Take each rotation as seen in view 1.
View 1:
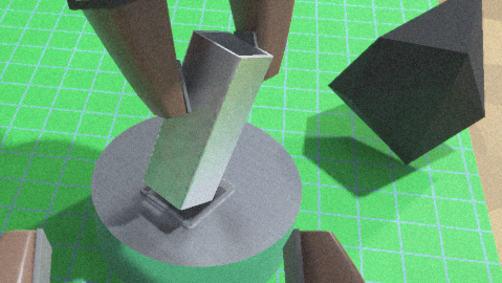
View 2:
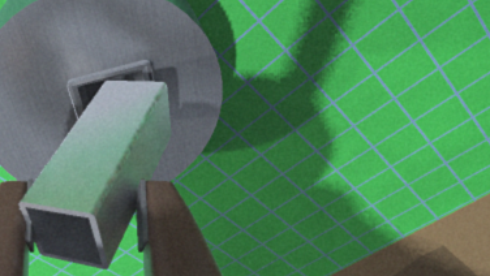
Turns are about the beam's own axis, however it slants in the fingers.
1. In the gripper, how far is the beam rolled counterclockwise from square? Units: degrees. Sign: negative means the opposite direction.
14
